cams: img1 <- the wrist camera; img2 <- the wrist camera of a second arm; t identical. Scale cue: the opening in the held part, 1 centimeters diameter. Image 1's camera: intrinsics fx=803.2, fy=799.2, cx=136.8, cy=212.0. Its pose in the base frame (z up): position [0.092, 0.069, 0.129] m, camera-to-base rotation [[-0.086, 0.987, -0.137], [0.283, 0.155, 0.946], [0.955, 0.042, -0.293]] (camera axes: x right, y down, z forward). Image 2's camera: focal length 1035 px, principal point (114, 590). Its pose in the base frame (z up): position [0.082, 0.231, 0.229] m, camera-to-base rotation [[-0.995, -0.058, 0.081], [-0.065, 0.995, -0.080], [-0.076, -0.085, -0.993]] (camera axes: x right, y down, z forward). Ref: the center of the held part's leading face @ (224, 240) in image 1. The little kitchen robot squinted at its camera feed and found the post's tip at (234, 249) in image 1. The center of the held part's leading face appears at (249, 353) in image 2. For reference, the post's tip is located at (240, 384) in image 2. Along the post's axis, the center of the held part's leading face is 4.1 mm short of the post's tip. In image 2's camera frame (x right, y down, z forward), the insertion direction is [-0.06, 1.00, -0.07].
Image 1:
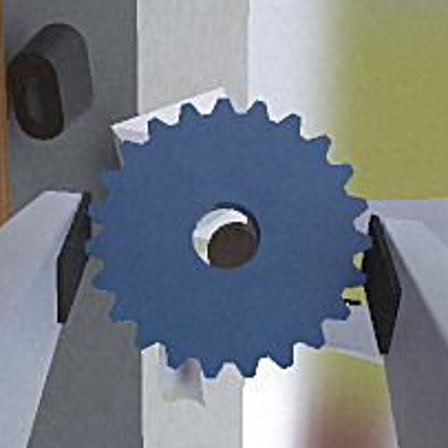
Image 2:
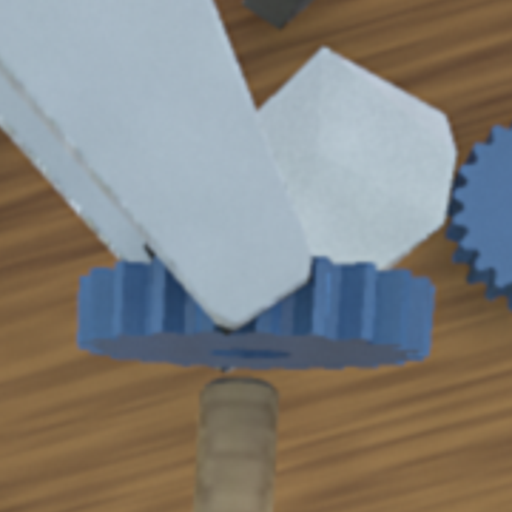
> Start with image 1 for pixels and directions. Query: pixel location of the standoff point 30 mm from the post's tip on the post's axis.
(198, 223)
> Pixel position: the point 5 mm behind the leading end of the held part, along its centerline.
(225, 237)
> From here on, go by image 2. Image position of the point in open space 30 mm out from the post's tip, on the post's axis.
(253, 142)
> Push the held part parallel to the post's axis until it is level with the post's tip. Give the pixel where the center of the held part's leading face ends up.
(247, 387)
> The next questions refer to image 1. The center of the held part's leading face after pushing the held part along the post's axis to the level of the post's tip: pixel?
(229, 243)
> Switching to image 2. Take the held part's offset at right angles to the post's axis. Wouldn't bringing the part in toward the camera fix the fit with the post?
Yes
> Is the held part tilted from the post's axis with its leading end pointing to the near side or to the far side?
far side
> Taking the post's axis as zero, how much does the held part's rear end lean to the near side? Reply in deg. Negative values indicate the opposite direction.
+11
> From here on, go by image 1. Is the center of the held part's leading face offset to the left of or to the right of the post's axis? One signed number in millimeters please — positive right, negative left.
-0.9
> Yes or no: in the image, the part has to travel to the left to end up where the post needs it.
No
